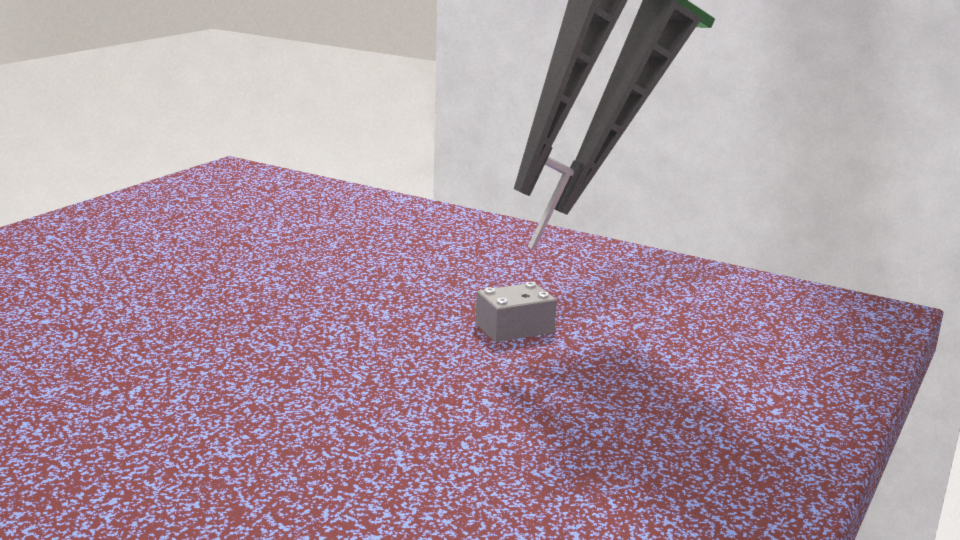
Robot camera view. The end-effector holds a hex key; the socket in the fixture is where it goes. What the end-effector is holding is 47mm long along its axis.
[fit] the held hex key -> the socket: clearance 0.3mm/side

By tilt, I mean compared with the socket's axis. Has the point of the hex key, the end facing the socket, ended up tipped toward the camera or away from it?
Toward the camera
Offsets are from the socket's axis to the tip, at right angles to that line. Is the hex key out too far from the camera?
No
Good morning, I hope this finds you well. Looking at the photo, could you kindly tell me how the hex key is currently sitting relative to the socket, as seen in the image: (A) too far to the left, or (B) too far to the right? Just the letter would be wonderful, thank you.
B
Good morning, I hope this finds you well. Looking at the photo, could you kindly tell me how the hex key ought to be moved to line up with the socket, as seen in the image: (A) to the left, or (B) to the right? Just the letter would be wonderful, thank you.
A
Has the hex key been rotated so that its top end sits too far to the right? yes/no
yes
